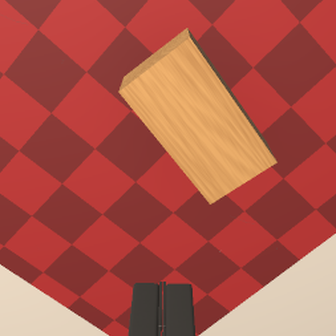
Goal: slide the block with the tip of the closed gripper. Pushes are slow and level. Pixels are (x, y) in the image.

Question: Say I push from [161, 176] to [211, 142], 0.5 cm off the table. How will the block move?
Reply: It slides, and turns counterclockwise by about 35° (seen from above).
